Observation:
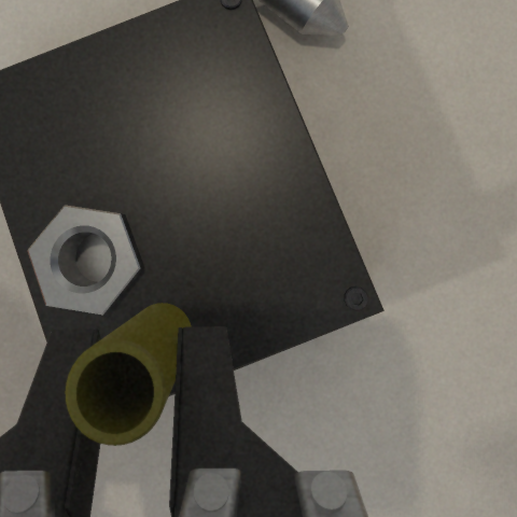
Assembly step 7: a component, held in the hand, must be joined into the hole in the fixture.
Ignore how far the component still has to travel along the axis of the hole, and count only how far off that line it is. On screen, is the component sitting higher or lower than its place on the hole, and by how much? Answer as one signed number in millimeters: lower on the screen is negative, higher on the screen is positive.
-15.8 mm
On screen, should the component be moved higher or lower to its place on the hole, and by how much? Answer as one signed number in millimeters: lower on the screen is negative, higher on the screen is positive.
+15.8 mm
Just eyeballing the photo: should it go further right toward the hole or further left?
It should go further left.
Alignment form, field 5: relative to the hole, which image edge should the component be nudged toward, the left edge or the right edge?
Left edge
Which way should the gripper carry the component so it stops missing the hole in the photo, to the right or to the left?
It should carry it to the left.
